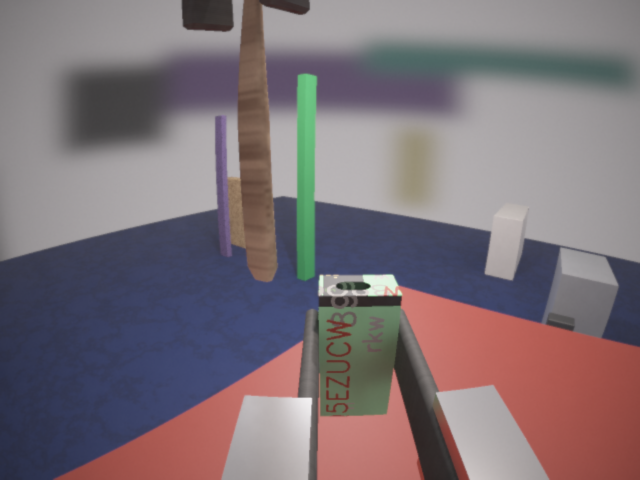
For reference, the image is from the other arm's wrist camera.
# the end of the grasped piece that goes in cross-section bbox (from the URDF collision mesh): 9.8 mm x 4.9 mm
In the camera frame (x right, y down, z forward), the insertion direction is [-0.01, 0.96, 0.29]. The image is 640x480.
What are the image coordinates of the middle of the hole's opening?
[353, 285]
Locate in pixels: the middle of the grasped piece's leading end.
[263, 278]
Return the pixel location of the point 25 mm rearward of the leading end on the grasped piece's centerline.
[256, 195]
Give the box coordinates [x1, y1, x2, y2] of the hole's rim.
[335, 281, 371, 290]
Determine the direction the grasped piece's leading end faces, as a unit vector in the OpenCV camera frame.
[0.02, 0.96, 0.29]
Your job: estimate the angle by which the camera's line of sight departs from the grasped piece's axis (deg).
67
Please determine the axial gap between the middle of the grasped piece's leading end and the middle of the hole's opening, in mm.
5.7
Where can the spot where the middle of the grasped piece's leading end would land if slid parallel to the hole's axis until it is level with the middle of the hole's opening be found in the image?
[264, 295]
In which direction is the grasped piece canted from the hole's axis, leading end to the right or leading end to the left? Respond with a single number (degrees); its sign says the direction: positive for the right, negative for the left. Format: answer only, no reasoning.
1
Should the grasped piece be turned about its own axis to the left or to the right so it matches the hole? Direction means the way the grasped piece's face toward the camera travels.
Right
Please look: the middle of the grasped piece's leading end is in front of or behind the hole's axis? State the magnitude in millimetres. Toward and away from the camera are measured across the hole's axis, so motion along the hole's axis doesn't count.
6.2 mm in front
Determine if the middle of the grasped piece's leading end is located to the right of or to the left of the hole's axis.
Left
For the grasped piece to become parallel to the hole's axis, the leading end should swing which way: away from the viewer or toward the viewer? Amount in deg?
0°
